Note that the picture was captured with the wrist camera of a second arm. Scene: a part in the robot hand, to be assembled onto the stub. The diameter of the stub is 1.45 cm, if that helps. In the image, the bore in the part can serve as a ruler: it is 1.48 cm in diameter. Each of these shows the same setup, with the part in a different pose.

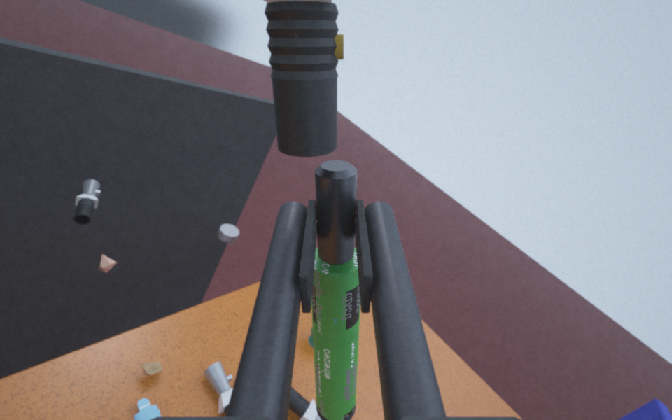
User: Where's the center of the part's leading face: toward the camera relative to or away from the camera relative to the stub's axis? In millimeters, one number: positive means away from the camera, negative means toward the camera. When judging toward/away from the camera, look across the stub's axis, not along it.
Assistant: -4.4
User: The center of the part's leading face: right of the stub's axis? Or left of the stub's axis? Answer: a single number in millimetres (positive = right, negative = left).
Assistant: -9.2
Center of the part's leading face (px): (307, 147)

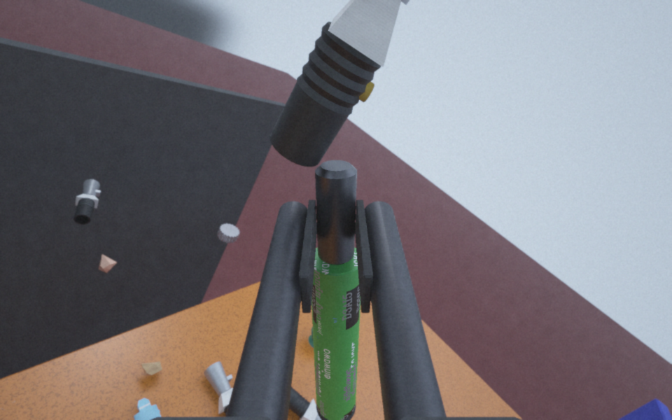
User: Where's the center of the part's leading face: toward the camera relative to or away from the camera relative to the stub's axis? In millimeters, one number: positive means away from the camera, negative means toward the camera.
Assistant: +3.0
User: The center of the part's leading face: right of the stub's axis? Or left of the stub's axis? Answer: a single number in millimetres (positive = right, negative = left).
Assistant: -13.7
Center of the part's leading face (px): (295, 149)
